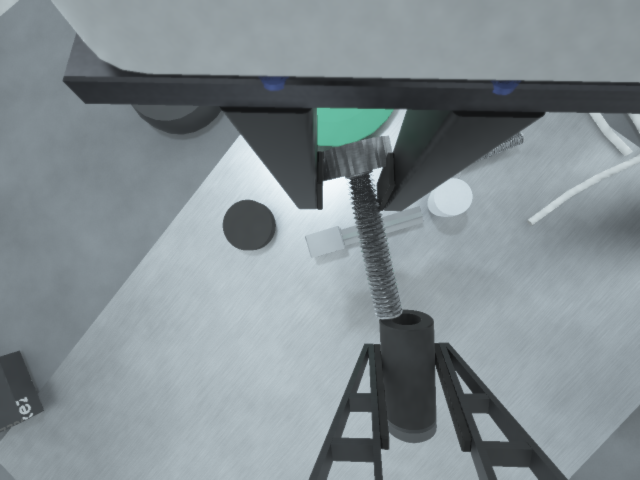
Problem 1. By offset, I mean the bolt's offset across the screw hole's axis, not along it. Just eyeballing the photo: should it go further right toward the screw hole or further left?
It should go further right.
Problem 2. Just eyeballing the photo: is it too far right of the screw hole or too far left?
It's too far left.
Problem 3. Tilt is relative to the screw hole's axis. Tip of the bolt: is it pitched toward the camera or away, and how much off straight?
Away, 3°
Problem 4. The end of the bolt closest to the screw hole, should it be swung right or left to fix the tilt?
It should be swung left.
